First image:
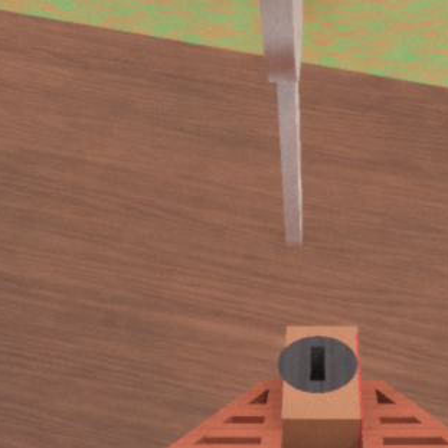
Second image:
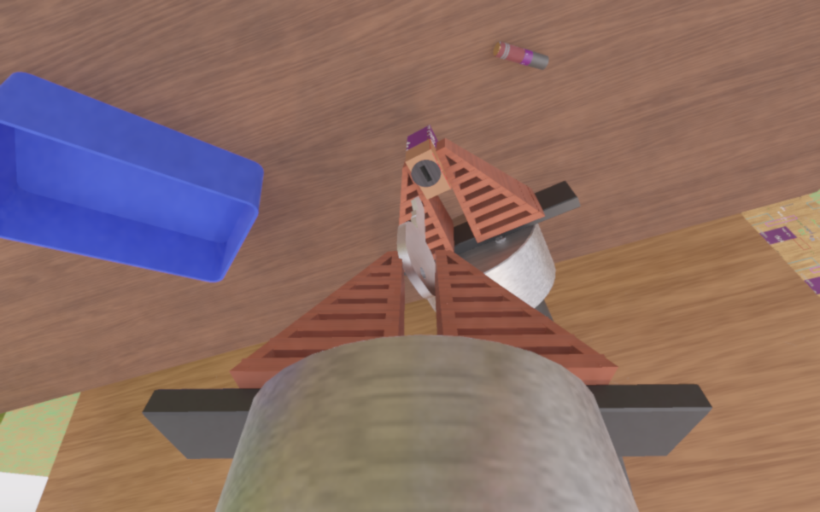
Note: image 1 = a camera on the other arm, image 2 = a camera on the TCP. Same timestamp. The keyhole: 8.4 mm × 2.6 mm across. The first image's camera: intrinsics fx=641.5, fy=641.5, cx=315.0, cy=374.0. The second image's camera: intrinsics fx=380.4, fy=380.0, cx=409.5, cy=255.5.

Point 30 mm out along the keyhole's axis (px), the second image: (426, 207)
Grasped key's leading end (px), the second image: (417, 199)
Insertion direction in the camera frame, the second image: [0.03, -0.62, 0.79]
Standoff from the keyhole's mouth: 24.0 mm
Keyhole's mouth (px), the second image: (426, 173)
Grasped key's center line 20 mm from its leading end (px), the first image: (289, 110)
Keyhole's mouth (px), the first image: (317, 363)
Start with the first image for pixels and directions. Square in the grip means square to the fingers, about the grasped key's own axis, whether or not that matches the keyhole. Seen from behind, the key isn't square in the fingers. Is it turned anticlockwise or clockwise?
anticlockwise
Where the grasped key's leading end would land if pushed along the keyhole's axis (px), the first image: (299, 356)
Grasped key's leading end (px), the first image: (294, 241)
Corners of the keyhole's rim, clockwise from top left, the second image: (419, 167), (424, 164), (432, 179), (427, 182)
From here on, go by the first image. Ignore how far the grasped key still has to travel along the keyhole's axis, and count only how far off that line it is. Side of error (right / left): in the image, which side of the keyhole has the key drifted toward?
Left
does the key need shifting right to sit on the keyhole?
yes
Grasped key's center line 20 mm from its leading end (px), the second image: (418, 228)
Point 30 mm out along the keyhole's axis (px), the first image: (316, 211)
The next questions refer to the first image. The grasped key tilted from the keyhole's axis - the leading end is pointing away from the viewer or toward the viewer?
Away
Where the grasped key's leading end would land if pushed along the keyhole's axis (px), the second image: (418, 173)
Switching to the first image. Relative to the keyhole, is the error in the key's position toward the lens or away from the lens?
Away from the lens
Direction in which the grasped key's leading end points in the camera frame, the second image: [0.01, -0.65, 0.76]
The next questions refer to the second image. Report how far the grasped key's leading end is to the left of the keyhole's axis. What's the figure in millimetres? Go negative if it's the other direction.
3.7
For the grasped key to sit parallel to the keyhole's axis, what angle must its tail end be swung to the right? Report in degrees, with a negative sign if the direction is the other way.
-1
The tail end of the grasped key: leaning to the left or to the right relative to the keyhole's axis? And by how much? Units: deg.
Right, 1°
